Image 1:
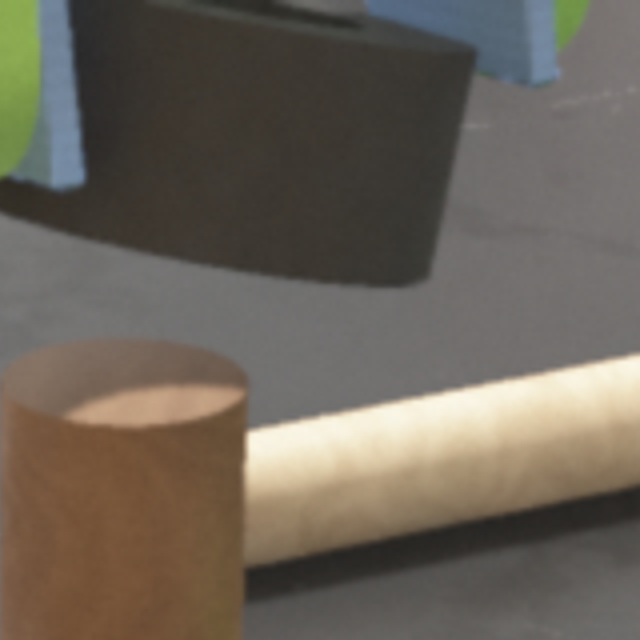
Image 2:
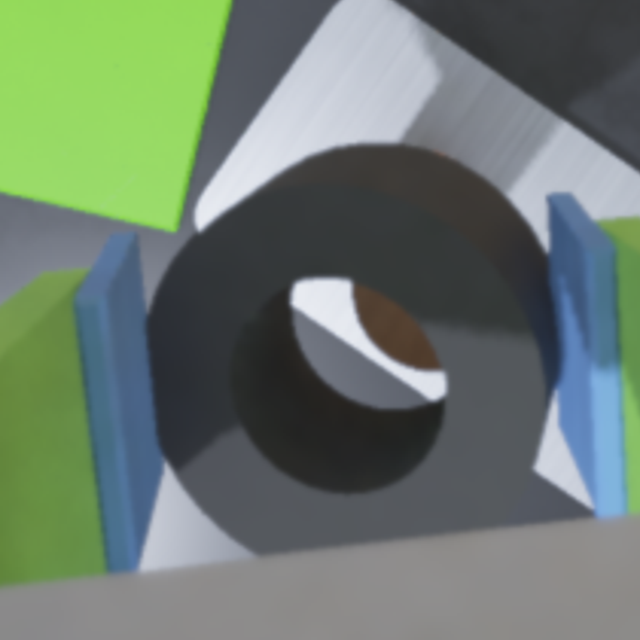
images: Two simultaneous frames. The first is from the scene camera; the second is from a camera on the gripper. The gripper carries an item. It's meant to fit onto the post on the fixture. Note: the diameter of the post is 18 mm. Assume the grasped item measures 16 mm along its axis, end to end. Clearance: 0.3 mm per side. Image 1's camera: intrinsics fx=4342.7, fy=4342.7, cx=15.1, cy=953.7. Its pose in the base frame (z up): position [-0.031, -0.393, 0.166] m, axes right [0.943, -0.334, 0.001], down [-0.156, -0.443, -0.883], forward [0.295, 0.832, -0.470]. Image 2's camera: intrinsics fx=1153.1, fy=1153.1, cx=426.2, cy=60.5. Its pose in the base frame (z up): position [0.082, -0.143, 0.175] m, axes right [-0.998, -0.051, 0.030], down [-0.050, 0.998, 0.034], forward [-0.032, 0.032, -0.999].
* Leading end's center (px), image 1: [193, 232]
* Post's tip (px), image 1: [124, 380]
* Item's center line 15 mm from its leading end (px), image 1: [234, 23]
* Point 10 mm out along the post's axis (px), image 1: [126, 248]
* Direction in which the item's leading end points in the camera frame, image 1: [-0.18, 0.94, 0.28]
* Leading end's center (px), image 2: [384, 317]
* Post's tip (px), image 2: [436, 289]
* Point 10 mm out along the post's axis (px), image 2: [440, 313]
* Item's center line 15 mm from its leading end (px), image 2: [340, 381]
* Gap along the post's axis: 10.4 mm
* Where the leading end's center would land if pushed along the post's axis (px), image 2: [385, 292]
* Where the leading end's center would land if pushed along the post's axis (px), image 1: [190, 369]
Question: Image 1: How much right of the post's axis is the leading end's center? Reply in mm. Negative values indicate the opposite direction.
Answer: 4.7
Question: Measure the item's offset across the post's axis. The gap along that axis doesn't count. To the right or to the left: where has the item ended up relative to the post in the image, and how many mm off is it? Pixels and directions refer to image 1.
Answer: To the right, 4.7 mm
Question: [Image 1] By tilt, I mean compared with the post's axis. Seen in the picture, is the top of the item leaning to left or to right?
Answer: right
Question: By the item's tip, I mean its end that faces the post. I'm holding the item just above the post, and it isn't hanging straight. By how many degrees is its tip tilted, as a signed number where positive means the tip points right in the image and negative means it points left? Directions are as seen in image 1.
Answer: -10.0°
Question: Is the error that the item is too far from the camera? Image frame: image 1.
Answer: Yes
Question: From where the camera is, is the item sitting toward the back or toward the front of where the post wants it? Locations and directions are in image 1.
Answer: back
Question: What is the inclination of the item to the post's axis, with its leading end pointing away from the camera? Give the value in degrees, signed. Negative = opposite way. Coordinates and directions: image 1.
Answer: -11.6
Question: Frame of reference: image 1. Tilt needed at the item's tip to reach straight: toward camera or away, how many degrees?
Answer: Away, 11.6°
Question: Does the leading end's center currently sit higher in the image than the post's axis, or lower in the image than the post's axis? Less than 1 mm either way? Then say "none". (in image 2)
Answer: none
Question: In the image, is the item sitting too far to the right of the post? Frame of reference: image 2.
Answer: No
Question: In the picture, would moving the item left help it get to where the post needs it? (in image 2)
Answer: No
